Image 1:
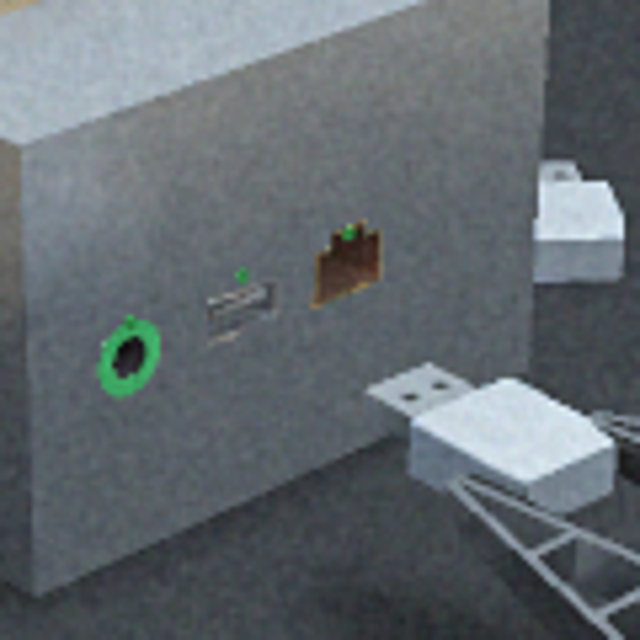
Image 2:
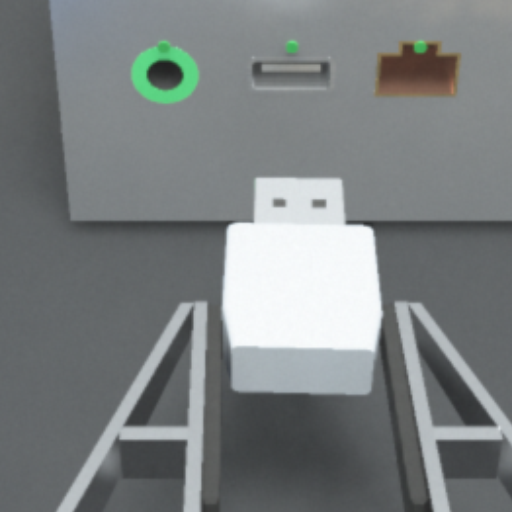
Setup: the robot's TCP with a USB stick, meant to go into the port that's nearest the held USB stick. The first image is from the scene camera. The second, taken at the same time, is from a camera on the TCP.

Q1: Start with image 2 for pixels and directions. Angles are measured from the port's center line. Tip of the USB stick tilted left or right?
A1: Right

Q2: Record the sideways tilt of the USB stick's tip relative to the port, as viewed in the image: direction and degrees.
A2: Right, 2°

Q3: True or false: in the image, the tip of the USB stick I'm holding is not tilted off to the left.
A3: True
